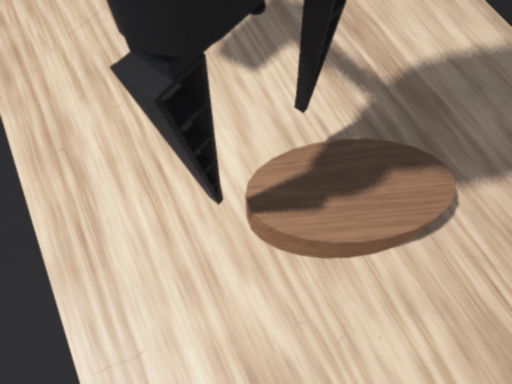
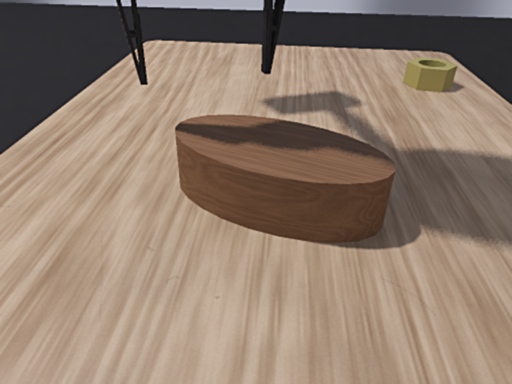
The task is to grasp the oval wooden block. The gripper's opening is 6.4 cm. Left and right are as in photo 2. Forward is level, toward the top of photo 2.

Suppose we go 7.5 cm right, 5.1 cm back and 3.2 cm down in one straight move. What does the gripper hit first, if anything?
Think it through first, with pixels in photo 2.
Path of the gripper's tip: [207, 77] to [355, 180]
Height above the table: 5.5 cm to 2.2 cm
After 6.7 cm, a finger hits the oval wooden block at [246, 157].
Answer: The oval wooden block
